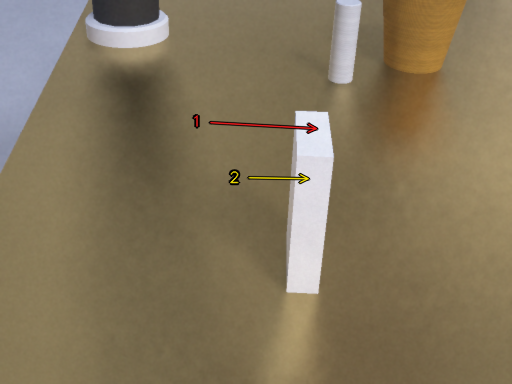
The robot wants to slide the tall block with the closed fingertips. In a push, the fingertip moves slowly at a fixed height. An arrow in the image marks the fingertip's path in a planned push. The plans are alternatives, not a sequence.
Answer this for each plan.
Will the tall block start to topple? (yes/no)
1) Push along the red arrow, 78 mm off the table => yes
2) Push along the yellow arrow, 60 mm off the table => yes
